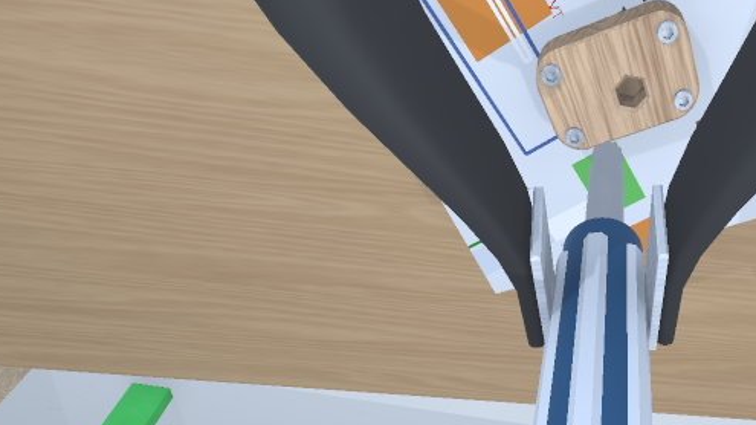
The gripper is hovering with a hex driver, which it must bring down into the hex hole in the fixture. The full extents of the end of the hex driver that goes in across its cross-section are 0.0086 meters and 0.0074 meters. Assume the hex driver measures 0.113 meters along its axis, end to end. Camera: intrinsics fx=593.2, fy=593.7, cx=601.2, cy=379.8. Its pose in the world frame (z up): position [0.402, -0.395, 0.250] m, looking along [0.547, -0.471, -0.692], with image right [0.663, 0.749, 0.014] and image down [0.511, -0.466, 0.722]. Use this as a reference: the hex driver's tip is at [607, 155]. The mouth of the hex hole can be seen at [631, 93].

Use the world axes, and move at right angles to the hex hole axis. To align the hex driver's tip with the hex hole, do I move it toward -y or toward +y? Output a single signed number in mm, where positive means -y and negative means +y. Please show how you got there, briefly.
Move to the right ≈ 7.9 mm, along [0.58, 0.81, 0.00]
Move away from the viewer ≈ -3.9 mm, along [0.81, -0.58, 0.00]
y: 7.9 × 0.81 + -3.9 × -0.58 = 8.7 mm
Answer: -8.7
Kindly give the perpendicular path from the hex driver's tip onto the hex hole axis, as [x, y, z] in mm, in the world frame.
[1.4, 8.7, 0.0]
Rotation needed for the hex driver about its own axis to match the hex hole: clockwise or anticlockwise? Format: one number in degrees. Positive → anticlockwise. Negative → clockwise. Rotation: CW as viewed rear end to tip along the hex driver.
18
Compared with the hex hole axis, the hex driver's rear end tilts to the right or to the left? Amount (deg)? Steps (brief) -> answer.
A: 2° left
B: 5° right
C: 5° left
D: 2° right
Tip at [607, 155]
50 mm back along its center line: [602, 262]
If it were straight, that would be at [612, 267]
The difference has a component of 9.5 px to the left
At about 4.9 px/mm, that's 9.5 / 4.9 = 1.9 mm
Its rear end leans asin(1.9 / 50) = 2° that way, so its tip points to the right
Answer: A
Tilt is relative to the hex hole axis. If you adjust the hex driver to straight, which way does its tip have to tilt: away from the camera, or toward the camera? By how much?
Toward the camera, 2 degrees
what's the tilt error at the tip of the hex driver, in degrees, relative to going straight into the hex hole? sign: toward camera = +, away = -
-2°
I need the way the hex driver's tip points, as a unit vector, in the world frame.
[0.05, 0.01, -1.00]
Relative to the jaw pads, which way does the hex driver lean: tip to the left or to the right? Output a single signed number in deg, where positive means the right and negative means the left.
2
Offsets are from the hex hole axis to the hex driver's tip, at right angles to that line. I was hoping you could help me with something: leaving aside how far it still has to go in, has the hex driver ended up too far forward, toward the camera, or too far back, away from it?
back
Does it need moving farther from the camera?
No.
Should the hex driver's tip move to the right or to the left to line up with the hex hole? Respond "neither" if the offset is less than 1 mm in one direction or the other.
Right
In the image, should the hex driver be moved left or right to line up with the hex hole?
Right
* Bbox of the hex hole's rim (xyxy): [615, 78, 646, 109]
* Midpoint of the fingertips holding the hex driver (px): [600, 319]
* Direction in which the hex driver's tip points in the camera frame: [0.03, -0.70, 0.71]
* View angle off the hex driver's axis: 24°
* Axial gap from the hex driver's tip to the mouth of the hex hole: 28.9 mm
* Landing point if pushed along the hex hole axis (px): [605, 110]
